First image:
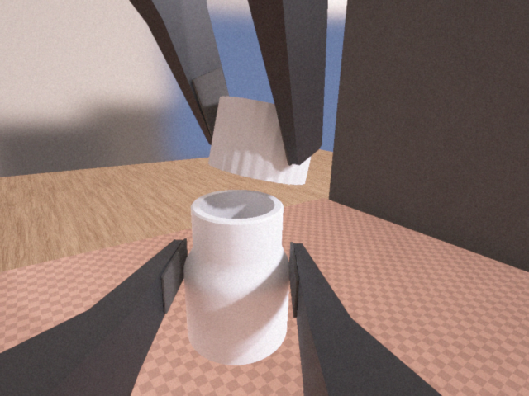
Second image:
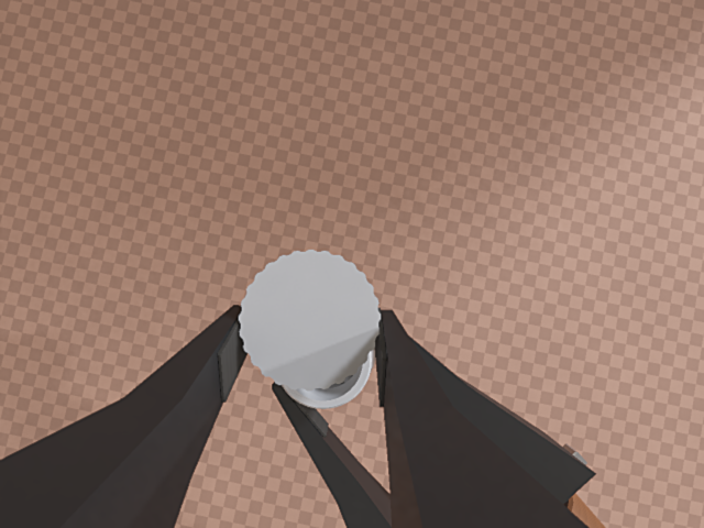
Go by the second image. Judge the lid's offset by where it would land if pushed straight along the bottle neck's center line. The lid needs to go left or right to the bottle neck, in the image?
Right
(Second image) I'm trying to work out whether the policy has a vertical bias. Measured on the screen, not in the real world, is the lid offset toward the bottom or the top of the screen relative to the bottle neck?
Top
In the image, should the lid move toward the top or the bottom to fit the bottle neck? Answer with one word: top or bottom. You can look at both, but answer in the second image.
bottom
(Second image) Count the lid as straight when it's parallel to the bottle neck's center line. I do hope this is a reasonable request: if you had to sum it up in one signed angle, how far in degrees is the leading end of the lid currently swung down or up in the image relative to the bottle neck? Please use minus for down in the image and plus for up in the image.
-14°
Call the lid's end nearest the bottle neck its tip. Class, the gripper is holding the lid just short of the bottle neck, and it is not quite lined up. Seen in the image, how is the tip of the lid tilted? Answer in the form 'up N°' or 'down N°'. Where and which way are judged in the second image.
down 14°
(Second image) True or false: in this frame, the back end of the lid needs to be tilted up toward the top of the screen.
False
